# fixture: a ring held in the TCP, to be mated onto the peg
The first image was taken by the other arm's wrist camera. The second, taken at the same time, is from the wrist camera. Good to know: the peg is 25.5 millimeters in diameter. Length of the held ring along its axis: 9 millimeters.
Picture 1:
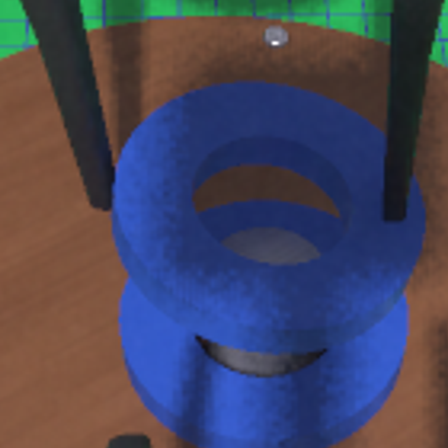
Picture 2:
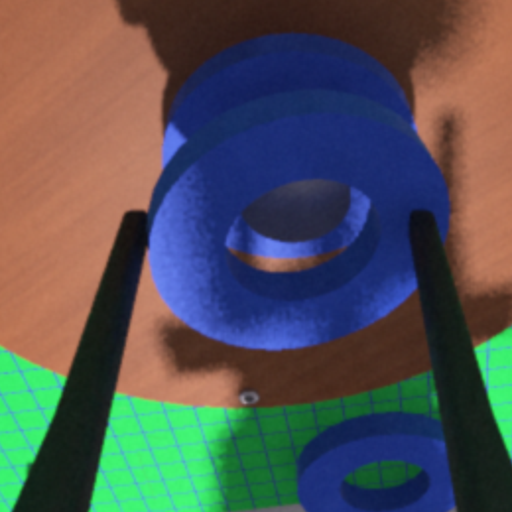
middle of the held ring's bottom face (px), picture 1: (266, 225)
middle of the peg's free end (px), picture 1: (265, 276)
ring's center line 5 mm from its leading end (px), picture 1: (270, 210)
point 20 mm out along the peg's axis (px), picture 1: (267, 216)
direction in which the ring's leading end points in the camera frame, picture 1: [-0.21, 0.56, 0.80]
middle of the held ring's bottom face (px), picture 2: (295, 215)
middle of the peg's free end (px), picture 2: (294, 201)
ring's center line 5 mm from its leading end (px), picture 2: (300, 231)
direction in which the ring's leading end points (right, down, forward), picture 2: [-0.20, -0.55, 0.81]
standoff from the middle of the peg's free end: 10.6 mm
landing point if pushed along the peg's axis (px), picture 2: (292, 184)
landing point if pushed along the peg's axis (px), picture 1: (265, 256)
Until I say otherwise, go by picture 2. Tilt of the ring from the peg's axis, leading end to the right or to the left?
left
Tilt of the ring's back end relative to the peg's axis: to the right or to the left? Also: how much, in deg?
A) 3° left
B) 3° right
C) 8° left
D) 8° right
D
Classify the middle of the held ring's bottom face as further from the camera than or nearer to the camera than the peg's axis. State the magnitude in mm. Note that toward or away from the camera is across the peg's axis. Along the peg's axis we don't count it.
nearer, 5.0 mm
